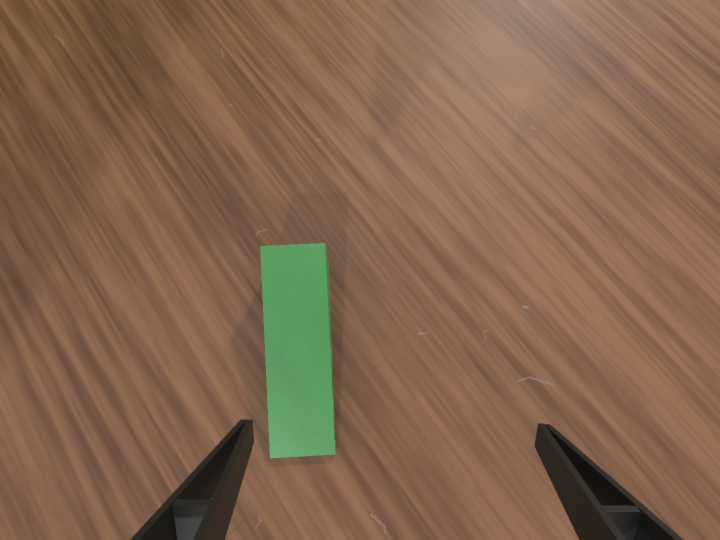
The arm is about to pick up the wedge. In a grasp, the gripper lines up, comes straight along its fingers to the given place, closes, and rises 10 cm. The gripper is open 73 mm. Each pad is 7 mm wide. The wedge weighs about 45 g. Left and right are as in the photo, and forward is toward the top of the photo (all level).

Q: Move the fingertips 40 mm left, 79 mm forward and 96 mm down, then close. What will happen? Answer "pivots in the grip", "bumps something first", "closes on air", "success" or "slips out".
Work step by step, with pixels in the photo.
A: Open fingertips: (226, 258) and (368, 260)
Their height above the table: 12 mm
Way in: clear.
The fingers overlap it by 20 mm from their tips.
Width at the pads: 31 mm
Once gripped, the pads press on it head-on.
Weight: about 45 g
Center of mass: (299, 324)
The pads can hold that.
Answer: success
